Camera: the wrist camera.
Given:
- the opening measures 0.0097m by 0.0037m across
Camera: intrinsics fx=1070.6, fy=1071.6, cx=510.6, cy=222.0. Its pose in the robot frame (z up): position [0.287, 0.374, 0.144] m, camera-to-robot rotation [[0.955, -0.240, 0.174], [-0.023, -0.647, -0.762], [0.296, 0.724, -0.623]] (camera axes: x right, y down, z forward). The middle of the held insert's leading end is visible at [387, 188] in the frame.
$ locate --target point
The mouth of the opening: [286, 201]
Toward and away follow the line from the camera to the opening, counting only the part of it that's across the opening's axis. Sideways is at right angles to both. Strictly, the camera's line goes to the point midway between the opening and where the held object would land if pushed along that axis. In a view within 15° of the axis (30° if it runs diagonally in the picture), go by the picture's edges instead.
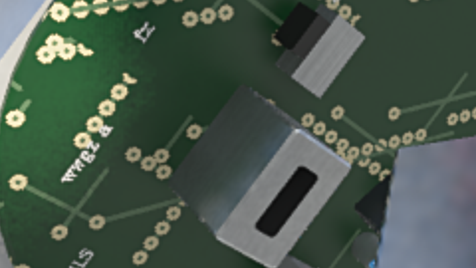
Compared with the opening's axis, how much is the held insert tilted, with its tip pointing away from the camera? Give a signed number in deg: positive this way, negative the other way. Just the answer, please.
+2
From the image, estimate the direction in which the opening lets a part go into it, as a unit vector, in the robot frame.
[-0.35, -0.22, -0.91]
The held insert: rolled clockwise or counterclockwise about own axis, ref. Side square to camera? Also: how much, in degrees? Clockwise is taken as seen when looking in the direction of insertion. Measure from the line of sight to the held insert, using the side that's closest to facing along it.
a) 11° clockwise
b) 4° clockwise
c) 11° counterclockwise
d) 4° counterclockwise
a
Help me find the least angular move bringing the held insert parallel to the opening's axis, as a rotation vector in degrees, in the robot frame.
[1, 1, -1]
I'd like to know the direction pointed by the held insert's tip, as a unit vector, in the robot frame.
[-0.33, -0.24, -0.91]
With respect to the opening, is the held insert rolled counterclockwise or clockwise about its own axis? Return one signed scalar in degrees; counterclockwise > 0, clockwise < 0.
-14
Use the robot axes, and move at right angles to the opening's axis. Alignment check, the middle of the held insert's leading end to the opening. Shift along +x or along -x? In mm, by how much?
-x, 6.2 mm
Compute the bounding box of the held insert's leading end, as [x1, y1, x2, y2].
[353, 154, 420, 221]
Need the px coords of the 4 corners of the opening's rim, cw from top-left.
[300, 163], [320, 176], [273, 239], [252, 227]
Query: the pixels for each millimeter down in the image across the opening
8.2
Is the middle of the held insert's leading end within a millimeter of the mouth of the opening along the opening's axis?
no
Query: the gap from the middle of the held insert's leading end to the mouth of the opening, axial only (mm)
15.0 mm
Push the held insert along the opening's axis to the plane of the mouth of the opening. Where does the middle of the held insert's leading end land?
[323, 137]
